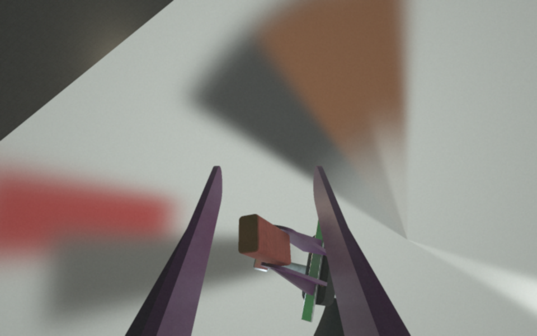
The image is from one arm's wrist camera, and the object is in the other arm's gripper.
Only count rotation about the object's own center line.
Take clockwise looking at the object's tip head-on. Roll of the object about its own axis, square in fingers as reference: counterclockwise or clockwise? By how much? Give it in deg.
counterclockwise, 16°
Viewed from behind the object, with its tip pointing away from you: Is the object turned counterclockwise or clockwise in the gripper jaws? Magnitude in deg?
clockwise, 16°
